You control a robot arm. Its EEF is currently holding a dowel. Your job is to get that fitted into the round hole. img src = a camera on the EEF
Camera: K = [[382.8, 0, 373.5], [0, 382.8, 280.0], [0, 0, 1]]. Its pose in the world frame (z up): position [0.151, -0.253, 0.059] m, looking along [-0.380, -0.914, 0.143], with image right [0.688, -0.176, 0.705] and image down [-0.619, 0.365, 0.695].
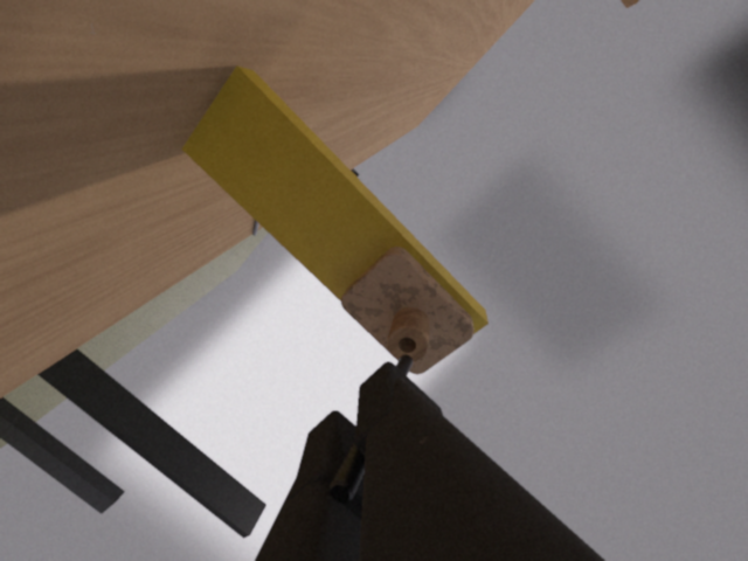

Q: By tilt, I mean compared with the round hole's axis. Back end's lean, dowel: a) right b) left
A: b
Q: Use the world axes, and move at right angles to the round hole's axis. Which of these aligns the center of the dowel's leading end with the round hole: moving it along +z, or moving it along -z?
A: -z
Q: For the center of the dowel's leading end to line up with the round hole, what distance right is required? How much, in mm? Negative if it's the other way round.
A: -0.6
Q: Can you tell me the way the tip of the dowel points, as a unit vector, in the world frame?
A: [-0.07, -0.98, 0.20]
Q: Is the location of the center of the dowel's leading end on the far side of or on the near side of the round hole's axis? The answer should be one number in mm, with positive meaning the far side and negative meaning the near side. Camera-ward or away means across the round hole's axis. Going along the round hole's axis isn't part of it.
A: 0.3
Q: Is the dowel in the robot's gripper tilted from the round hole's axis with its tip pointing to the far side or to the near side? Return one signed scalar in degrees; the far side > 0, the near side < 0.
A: 10
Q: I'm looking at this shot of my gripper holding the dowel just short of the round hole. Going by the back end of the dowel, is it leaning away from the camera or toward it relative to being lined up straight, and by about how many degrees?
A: Toward the camera, 10°
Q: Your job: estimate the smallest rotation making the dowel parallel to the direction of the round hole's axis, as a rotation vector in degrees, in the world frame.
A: [12, 0, 4]
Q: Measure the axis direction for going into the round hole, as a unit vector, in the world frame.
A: [0.00, -1.00, 0.00]
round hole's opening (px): [407, 345]
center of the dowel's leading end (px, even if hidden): [406, 360]
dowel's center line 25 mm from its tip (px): [386, 401]
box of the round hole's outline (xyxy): [398, 337, 416, 352]
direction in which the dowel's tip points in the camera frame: [0.27, -0.17, 0.95]
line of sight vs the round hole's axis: 32°
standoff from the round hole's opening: 7.8 mm
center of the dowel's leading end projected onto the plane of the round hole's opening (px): [408, 346]
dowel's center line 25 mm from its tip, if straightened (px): [395, 420]
